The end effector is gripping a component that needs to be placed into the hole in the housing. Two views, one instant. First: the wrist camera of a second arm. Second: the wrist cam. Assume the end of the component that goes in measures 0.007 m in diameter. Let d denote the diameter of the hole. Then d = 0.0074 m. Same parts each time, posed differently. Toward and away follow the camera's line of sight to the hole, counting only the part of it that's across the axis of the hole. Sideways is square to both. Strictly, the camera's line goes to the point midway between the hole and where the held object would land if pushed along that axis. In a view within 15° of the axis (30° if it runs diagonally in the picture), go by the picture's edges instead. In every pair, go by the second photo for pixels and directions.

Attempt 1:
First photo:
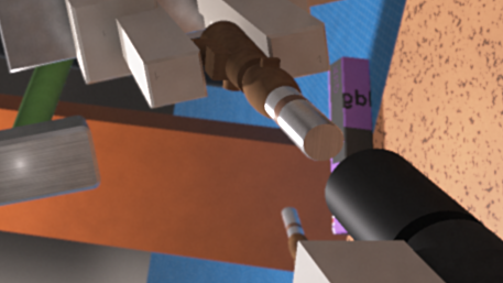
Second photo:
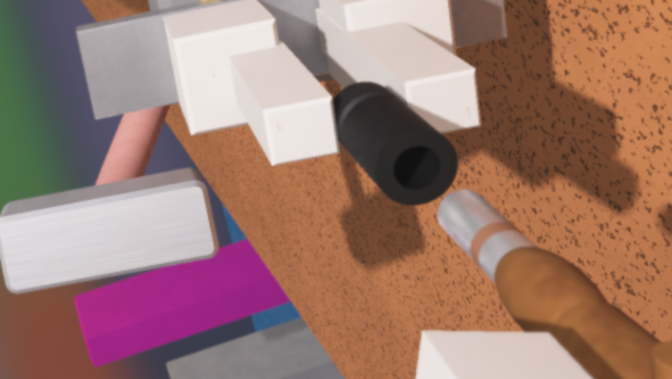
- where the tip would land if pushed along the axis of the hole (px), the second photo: (416, 167)

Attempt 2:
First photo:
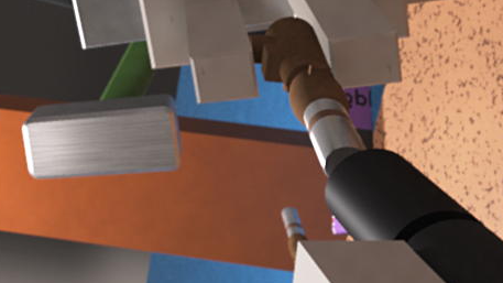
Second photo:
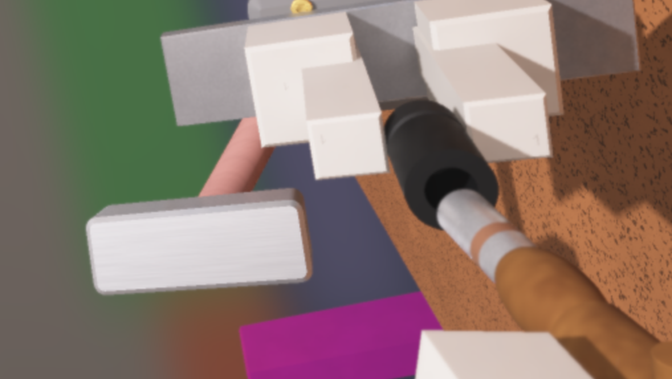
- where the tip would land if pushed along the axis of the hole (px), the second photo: (450, 191)

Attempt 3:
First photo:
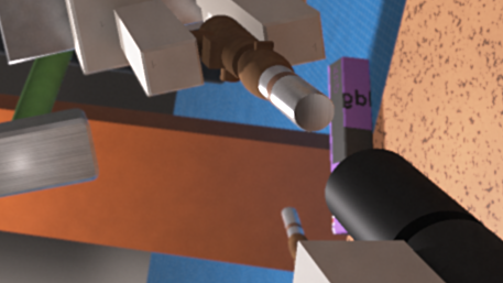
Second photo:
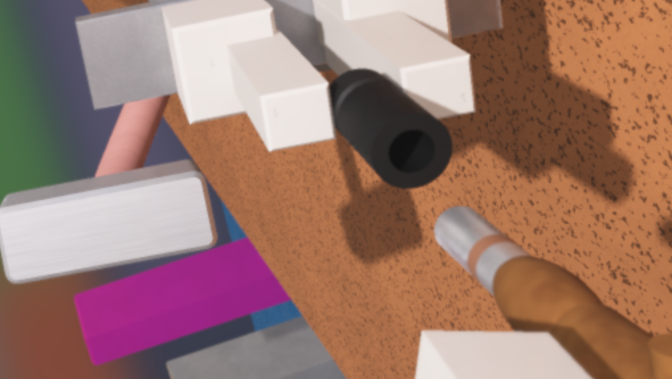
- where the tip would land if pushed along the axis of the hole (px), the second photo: (408, 177)

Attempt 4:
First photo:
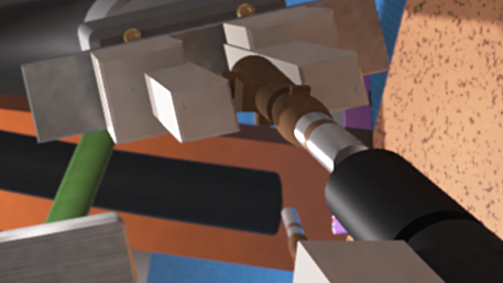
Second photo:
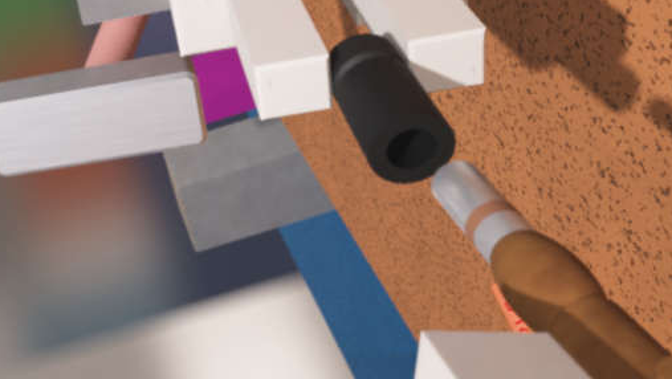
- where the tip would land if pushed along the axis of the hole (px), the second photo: (428, 140)

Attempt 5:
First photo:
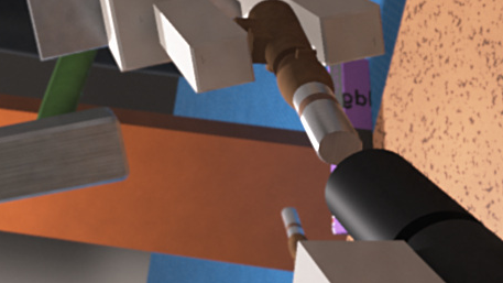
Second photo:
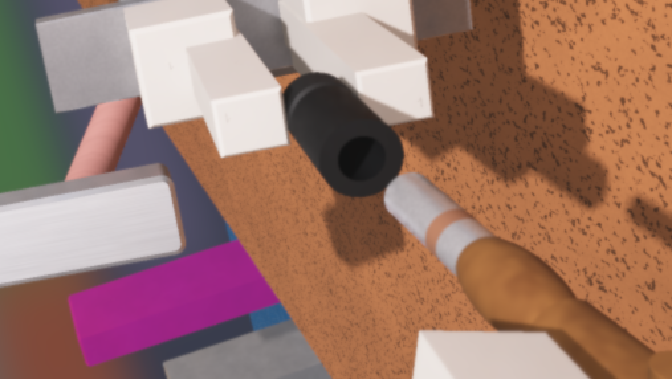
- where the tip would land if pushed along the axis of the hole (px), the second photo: (372, 156)

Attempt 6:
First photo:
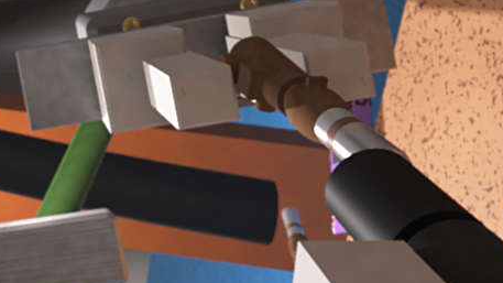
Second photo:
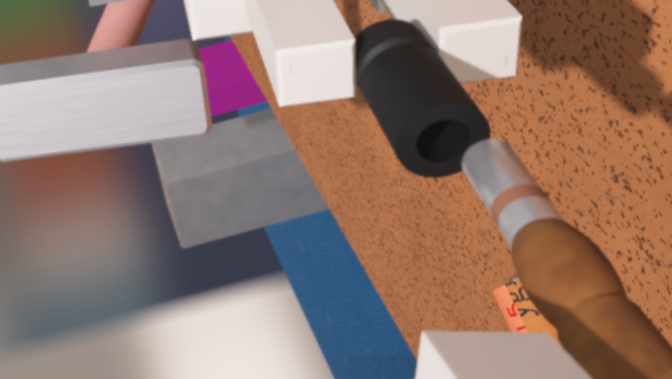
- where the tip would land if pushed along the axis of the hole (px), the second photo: (475, 142)
